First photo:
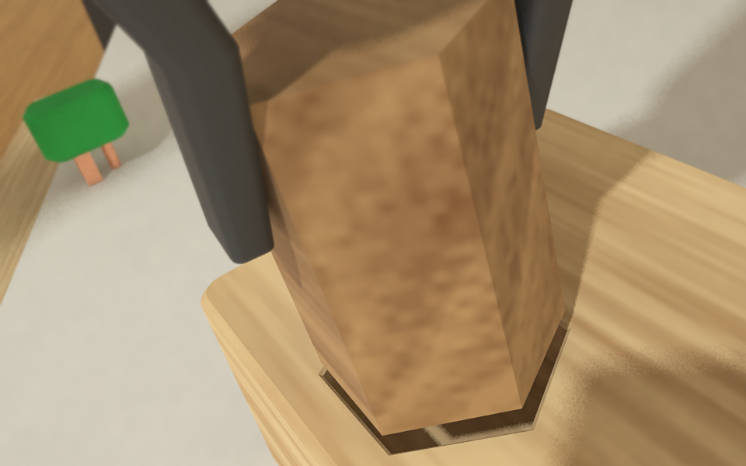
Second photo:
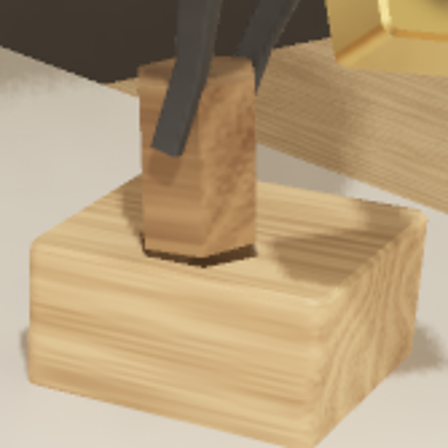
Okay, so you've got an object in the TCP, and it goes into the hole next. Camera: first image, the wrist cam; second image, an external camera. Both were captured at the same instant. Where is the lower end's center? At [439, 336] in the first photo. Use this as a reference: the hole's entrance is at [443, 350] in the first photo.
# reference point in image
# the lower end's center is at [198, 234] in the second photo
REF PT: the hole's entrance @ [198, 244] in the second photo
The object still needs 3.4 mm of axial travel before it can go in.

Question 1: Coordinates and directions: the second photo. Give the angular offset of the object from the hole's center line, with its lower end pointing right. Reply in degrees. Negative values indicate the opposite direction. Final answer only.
4.4
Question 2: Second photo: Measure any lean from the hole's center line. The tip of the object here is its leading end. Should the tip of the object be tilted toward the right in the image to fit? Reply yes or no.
no
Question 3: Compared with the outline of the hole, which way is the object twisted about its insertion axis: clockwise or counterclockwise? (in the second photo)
It's twisted clockwise.
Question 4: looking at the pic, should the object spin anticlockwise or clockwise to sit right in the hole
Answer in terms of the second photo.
anticlockwise
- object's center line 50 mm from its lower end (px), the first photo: [354, 60]
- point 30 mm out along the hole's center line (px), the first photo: [413, 208]
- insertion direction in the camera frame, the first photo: [0.20, 0.78, 0.59]
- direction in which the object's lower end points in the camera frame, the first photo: [0.27, 0.79, 0.56]
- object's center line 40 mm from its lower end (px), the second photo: [196, 117]
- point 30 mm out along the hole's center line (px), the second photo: [203, 157]
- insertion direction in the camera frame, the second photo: [0.03, 0.88, 0.48]
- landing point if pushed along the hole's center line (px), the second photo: [198, 244]
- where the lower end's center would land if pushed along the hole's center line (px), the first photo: [442, 350]
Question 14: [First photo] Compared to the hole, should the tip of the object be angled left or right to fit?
Left.
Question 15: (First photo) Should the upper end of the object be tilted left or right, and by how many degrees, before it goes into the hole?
Right, 4.0 degrees
